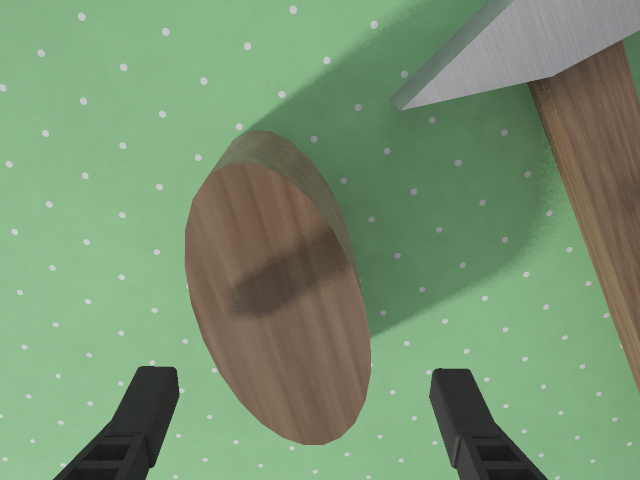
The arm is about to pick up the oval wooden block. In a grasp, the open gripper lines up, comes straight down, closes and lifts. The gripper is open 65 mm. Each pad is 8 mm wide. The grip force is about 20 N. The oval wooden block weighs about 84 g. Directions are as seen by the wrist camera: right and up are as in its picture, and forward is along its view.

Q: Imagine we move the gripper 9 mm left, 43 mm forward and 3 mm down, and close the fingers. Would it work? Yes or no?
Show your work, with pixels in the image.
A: Open fingertips: (187, 355) and (375, 357)
Their height above the table: 17 mm
Way in: clear.
The fingers overlap it by 24 mm from their tips.
Width at the pads: 37 mm
Once gripped, the pads press on it about 20° from head-on.
Weight: about 84 g
Center of mass: (286, 286), 30 mm horizontally from the middle of where it's gripped
The pads can hold that.
Answer: Yes
